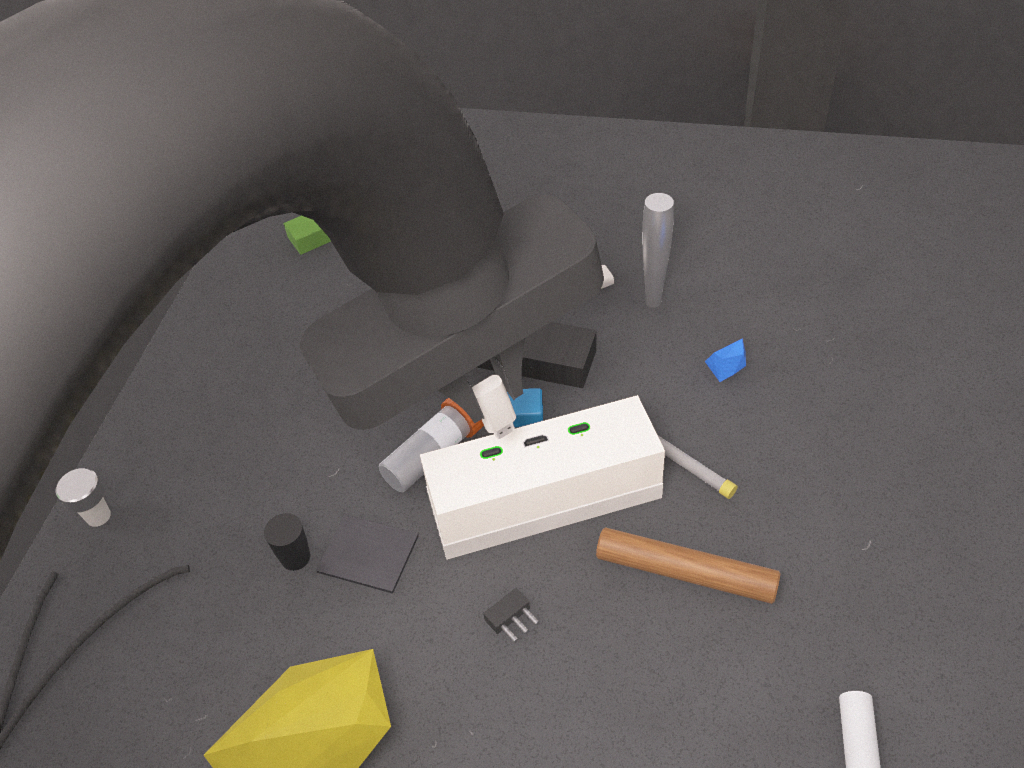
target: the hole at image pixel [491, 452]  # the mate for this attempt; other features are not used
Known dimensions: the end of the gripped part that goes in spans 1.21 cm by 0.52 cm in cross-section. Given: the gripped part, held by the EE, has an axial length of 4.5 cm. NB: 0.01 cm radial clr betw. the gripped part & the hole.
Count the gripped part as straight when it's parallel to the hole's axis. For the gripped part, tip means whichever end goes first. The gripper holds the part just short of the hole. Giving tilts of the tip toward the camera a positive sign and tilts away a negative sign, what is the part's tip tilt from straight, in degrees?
-2°
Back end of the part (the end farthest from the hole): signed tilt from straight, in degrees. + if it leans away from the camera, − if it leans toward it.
-2°
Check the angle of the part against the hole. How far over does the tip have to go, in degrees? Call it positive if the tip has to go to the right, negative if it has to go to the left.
-9°
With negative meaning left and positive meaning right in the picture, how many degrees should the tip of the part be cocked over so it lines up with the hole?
-9°
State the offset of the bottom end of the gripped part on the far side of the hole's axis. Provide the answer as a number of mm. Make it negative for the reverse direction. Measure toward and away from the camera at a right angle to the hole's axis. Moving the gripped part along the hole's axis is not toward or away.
-11.6
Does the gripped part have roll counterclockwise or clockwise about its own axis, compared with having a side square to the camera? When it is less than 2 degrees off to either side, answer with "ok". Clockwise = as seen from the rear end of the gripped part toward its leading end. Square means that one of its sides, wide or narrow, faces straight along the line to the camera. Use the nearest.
Counterclockwise
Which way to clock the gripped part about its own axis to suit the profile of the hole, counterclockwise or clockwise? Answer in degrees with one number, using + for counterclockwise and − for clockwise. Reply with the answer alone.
-14
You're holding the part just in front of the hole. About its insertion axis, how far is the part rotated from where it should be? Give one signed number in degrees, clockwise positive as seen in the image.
-14°
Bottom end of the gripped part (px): (504, 432)
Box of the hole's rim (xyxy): [481, 447, 501, 457]
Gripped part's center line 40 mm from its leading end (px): (488, 391)
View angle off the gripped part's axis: 36 degrees
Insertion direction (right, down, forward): [0.06, 0.64, 0.76]
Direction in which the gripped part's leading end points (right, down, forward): [0.22, 0.59, 0.78]
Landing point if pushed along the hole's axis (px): (508, 466)
